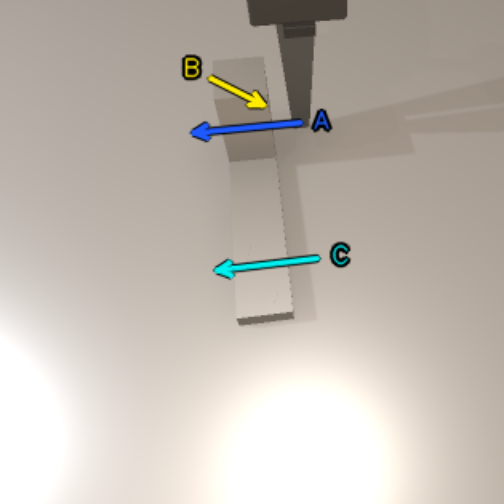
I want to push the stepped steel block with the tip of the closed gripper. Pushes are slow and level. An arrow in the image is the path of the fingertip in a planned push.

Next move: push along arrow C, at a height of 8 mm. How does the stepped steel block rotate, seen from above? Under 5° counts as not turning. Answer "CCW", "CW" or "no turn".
CW
